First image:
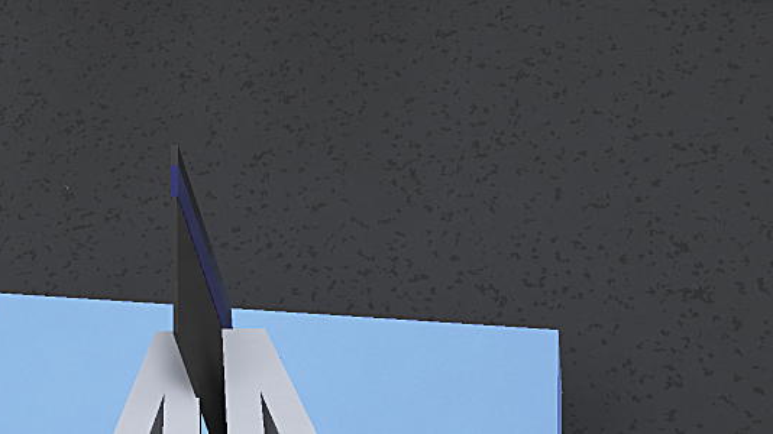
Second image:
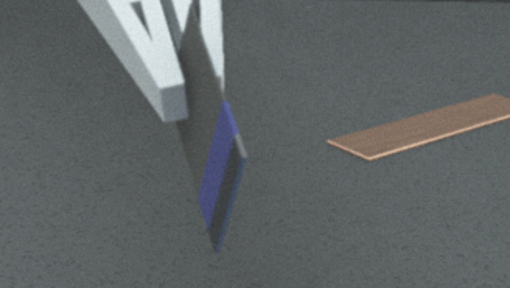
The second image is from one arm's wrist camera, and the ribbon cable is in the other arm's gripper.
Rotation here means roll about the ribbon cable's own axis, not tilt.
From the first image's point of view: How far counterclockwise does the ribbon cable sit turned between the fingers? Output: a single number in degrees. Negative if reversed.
14.3
